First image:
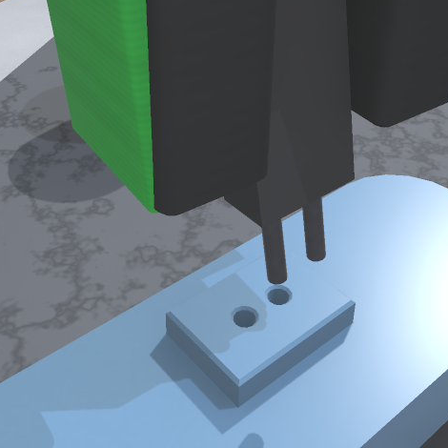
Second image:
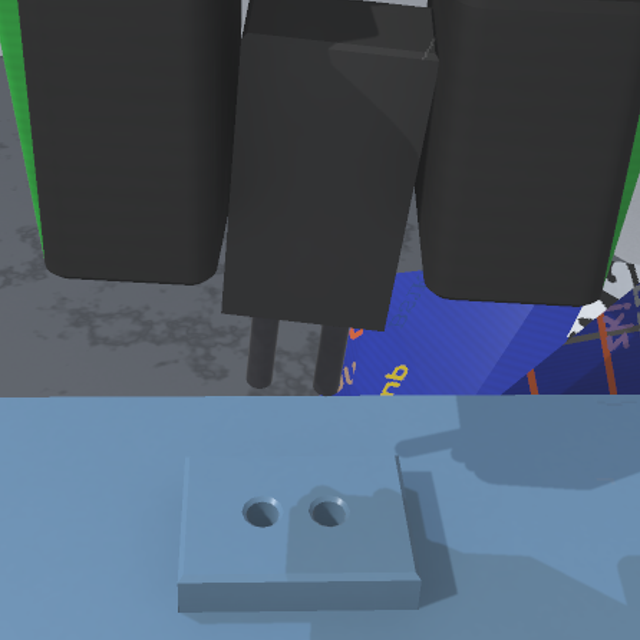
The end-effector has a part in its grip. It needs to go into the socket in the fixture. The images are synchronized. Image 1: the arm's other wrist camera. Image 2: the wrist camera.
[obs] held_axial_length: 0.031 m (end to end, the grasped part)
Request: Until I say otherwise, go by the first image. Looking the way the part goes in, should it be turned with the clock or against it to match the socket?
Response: Against it
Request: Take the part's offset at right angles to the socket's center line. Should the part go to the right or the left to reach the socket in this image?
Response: The left
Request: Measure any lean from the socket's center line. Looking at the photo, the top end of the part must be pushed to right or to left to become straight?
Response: right
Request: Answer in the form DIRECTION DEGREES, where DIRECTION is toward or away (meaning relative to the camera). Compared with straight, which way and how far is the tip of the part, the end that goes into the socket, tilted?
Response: toward 3
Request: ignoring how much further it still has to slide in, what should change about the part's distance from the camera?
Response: make it farther
